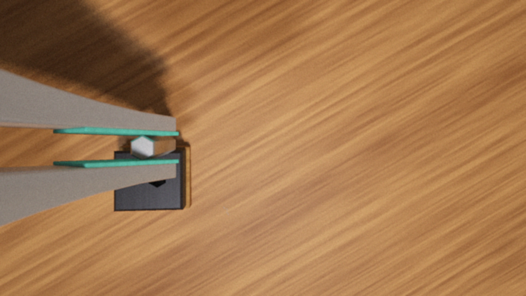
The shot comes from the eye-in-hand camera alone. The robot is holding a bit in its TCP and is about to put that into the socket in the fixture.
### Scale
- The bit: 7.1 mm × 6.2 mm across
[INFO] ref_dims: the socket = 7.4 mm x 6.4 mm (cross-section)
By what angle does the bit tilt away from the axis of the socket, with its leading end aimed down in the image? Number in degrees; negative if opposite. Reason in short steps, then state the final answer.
Leading end at [167, 144]
30 mm back along its center line: [146, 147]
If it were straight, that would be at [146, 143]
The difference has a component of 4.3 px down in the image
At about 3.6 px/mm, that's 4.3 / 3.6 = 1.2 mm
Its rear end leans asin(1.2 / 30) = 2° that way, so its leading end points up in the image
Answer: -2

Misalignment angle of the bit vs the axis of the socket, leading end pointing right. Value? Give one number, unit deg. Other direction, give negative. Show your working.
Leading end at [167, 144]
30 mm back along its center line: [146, 147]
If it were straight, that would be at [146, 143]
The difference has a component of 0.6 px left
At about 3.75 px/mm, that's 0.6 / 3.75 = 0.2 mm
Its rear end leans asin(0.2 / 30) = 0° that way
Answer: 0

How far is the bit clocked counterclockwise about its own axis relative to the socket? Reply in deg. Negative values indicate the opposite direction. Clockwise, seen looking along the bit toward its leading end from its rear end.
0

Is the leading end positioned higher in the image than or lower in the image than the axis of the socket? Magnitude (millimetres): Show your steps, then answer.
Leading end at [167, 144], socket at [157, 178]
Gap along the axis ≈ 1.5 mm
Pushed straight in, it lands at [168, 144]
Its miss has a component of 33.6 px up in the image
Scale that way ≈ 2.63 px/mm
Offset = 33.6 / 2.63 = 12.8 mm
Answer: 12.8 mm higher
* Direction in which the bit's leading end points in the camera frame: [-0.12, -0.04, 0.99]
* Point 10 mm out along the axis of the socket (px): [150, 181]
